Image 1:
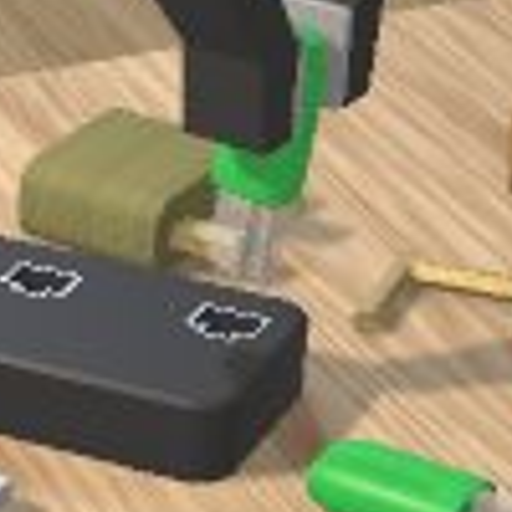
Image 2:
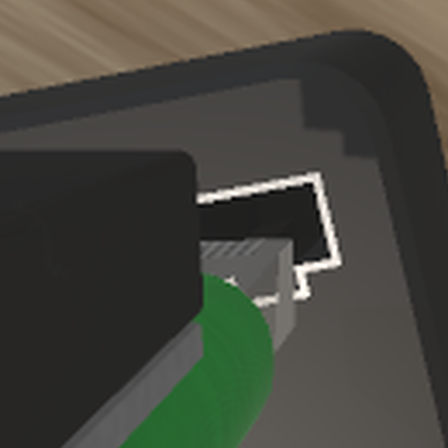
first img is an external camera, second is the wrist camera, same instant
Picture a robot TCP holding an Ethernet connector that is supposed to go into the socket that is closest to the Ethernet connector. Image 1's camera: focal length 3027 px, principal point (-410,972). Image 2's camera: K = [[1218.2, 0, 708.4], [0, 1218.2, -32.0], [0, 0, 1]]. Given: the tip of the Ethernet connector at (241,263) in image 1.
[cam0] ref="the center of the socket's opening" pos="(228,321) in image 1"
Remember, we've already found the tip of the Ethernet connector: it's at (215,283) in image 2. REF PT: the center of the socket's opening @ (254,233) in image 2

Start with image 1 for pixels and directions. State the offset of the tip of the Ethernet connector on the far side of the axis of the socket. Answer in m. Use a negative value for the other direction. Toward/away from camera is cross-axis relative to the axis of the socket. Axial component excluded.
-0.0005
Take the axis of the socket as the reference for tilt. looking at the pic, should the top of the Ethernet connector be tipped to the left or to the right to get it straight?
left
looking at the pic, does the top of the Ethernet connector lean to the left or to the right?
right
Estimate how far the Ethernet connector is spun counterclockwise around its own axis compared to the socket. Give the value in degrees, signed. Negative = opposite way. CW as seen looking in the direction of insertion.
-11
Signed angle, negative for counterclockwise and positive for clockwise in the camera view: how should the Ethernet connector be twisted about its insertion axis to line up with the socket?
-11°
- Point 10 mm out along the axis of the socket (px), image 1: (232,272)
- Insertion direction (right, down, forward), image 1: [0.06, 0.76, 0.64]
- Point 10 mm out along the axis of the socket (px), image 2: (206,278)
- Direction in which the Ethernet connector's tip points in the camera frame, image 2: [-0.08, -0.07, 0.99]
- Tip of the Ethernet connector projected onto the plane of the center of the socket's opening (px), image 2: (272,228)
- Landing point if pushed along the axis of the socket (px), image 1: (236,323)
